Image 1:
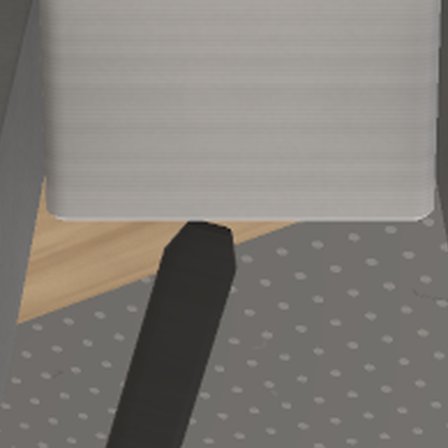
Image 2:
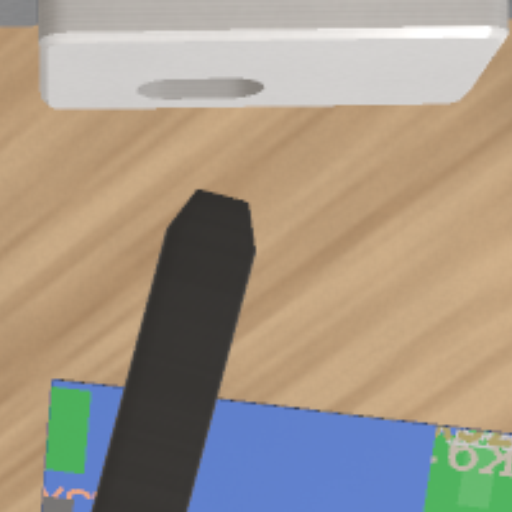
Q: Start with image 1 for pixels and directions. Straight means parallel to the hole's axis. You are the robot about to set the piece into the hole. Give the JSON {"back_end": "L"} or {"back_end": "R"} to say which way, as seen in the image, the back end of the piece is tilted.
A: {"back_end": "L"}

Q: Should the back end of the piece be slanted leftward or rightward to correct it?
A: It should be slanted rightward.

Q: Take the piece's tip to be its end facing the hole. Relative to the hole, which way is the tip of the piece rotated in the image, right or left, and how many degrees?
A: Right, 16 degrees

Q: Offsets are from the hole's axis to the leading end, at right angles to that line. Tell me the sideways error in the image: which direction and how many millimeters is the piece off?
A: Right, 2.1 mm

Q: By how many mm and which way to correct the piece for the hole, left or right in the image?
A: 2.1 mm left

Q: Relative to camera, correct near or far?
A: Near
